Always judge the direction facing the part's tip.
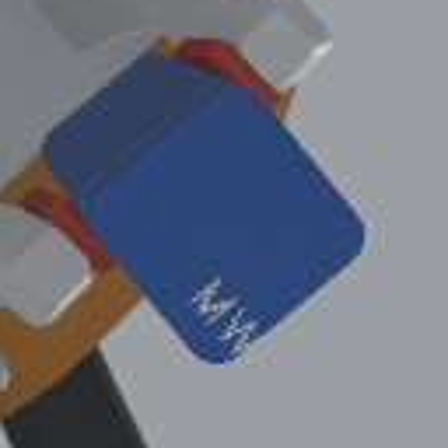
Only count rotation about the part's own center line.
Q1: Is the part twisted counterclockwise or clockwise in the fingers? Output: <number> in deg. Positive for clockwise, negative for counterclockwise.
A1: 4
